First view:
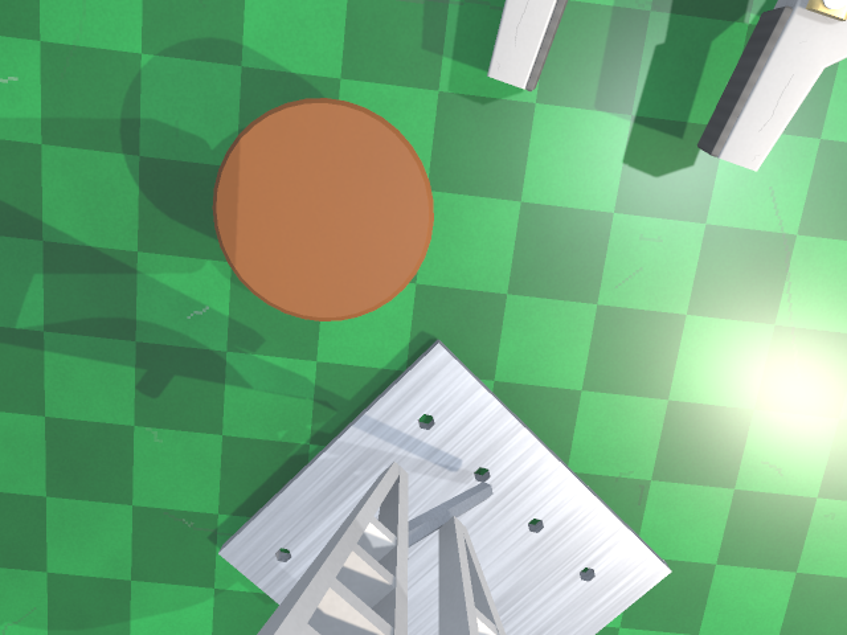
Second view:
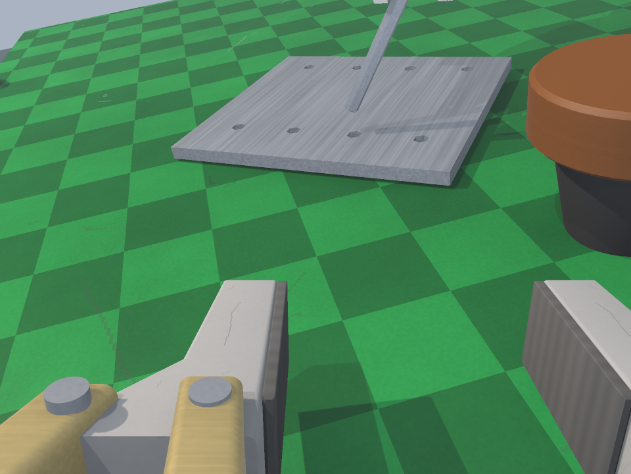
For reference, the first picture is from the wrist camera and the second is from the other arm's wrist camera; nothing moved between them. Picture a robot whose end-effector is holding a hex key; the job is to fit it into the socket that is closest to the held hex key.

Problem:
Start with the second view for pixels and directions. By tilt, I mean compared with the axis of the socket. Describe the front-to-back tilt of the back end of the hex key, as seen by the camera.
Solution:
Leaning toward the camera
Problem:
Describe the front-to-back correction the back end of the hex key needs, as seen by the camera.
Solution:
Leaning away from the camera
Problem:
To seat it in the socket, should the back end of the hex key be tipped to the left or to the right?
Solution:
left
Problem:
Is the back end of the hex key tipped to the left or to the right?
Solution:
right
